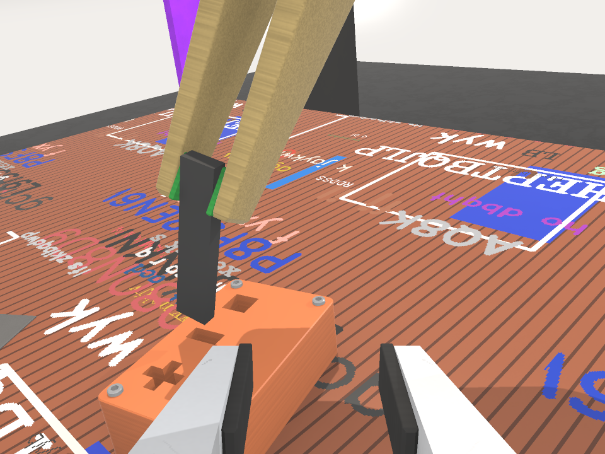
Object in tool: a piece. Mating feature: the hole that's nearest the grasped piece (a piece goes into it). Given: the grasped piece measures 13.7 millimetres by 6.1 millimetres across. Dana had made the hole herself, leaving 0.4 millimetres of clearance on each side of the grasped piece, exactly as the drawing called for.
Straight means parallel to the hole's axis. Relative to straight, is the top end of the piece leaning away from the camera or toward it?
It leans 10.6 degrees toward the camera.

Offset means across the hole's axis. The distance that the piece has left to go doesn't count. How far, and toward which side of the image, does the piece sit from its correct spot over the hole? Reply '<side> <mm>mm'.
left 2.0mm

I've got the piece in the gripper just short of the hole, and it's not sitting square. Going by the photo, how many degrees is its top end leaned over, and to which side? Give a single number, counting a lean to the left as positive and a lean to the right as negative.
-10.8°
